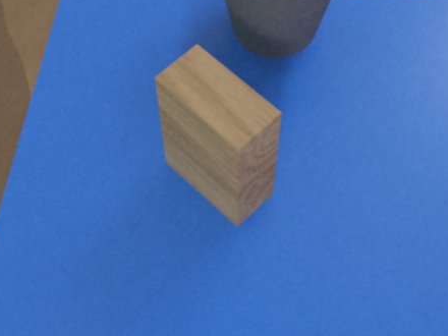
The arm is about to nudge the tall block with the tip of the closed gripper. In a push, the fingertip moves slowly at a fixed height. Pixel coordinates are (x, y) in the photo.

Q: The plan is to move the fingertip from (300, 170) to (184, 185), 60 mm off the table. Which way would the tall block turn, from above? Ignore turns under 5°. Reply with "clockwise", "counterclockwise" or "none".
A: clockwise

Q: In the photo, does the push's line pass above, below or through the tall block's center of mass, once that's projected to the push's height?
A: Below it

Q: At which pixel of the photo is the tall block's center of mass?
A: (218, 139)

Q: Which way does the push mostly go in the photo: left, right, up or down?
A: left
